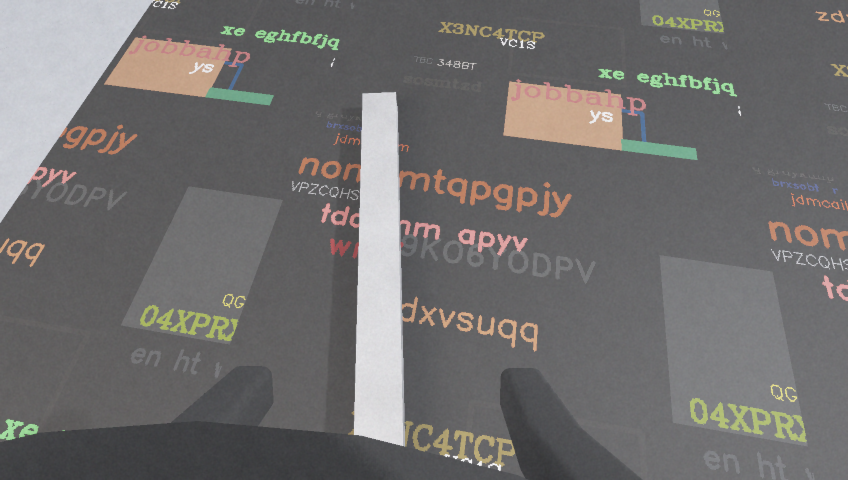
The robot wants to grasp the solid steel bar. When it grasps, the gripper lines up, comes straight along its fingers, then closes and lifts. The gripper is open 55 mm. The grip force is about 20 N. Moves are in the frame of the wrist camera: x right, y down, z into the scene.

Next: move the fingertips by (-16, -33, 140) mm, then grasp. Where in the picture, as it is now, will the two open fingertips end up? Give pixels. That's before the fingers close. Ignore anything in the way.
(332, 244) and (428, 244)

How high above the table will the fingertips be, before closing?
9 mm

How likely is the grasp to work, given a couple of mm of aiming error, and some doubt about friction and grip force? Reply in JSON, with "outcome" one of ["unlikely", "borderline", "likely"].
{"outcome": "likely"}

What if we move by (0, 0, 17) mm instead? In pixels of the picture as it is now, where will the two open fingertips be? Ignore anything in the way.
(293, 367) and (489, 368)

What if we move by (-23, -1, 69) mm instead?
(277, 325) and (412, 326)

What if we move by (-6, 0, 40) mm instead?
(297, 347) and (461, 348)

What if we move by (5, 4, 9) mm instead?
(303, 390) and (511, 391)
